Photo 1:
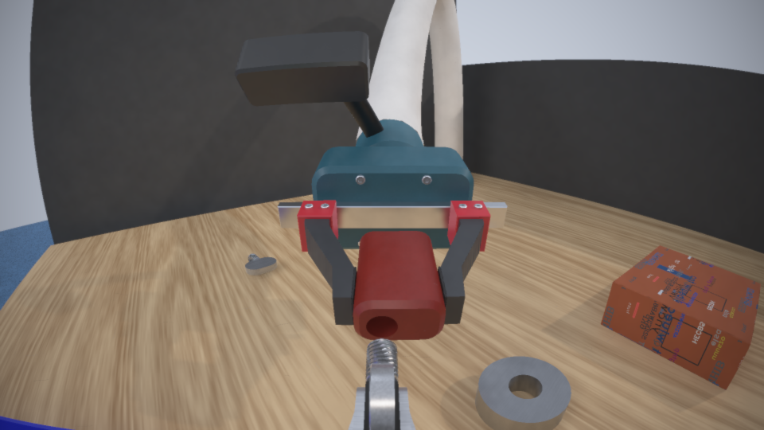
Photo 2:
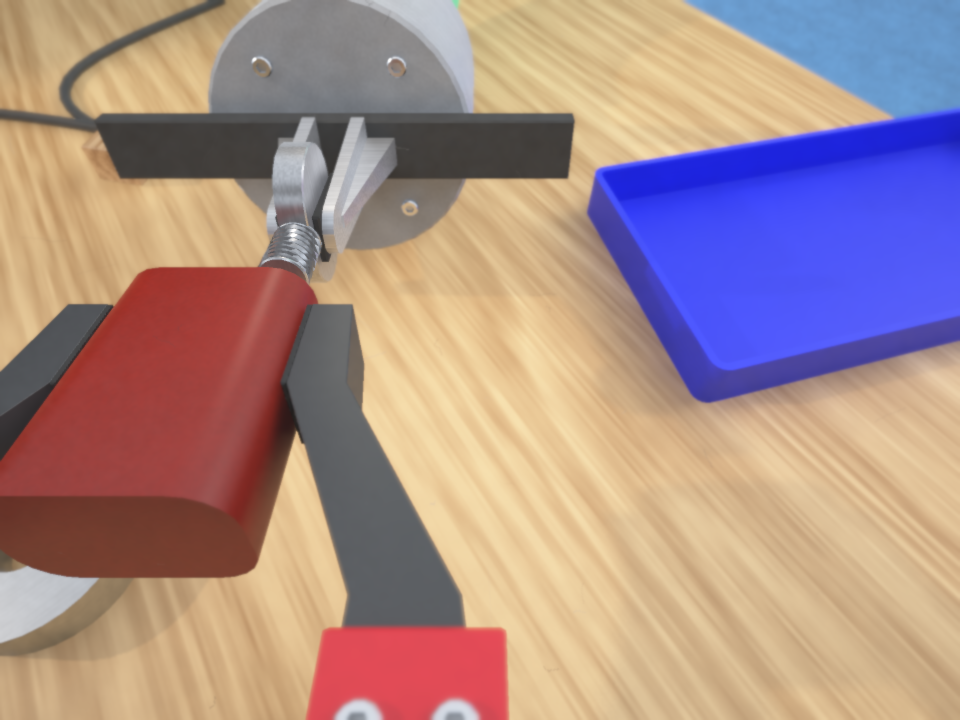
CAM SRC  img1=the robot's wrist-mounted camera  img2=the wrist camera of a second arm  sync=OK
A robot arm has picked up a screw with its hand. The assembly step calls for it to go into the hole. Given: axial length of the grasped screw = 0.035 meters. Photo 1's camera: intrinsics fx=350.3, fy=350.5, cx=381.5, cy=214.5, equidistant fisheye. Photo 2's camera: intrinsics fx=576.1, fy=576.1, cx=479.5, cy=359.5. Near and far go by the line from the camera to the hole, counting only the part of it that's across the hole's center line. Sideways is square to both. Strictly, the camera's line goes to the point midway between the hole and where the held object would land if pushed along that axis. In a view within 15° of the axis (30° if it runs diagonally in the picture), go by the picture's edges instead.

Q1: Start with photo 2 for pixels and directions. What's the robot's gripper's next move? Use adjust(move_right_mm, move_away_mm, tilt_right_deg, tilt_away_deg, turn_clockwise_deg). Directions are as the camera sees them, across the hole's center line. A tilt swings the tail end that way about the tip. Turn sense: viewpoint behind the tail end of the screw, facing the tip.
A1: adjust(0.0, 0.0, 0, 0, 0)
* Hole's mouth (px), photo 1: (381, 327)
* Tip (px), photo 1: (381, 347)
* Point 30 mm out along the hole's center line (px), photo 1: (381, 401)
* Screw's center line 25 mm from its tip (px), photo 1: (381, 414)
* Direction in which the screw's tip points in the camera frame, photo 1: [0.00, -0.48, 0.88]
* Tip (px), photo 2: (282, 279)
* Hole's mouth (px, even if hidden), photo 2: (269, 309)
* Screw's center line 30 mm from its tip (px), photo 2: (314, 201)
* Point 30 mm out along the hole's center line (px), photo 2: (305, 223)
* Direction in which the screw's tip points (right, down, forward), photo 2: [0.00, 0.69, -0.72]
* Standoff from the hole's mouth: 9.4 mm
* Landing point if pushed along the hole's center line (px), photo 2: (269, 309)
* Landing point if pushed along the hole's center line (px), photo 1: (381, 327)
